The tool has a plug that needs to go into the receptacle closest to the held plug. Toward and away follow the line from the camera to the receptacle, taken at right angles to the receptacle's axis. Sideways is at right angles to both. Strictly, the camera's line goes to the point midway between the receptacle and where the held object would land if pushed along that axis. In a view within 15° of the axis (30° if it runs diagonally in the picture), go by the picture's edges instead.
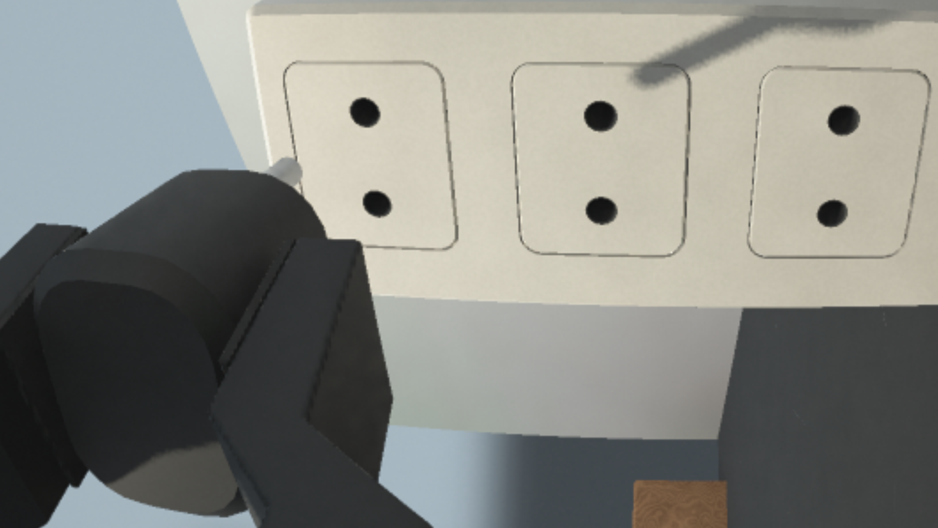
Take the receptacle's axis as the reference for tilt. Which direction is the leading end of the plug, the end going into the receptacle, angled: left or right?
right

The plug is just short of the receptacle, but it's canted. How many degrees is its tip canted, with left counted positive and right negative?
-5°

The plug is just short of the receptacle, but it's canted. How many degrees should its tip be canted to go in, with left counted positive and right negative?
+5°

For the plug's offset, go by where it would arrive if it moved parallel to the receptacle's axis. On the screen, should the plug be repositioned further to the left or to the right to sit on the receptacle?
It should be repositioned further to the right.

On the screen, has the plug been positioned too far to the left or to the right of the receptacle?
It has been positioned too far to the left.

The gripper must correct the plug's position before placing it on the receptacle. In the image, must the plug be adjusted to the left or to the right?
To the right

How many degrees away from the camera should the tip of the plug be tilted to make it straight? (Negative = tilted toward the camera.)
-8°

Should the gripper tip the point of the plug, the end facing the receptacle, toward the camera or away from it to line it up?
Toward the camera

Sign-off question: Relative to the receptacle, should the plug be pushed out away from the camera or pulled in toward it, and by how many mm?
Out away from the camera, 4.9 mm

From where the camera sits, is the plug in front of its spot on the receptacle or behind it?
in front
